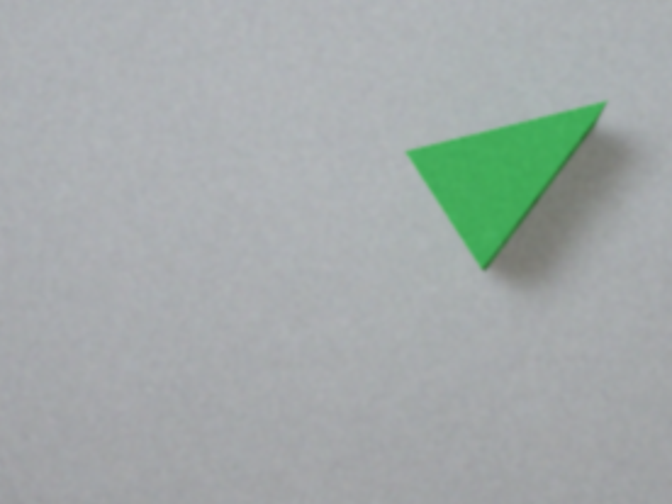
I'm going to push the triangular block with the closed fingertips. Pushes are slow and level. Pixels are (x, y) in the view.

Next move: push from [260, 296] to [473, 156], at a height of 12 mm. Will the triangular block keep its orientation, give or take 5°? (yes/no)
no
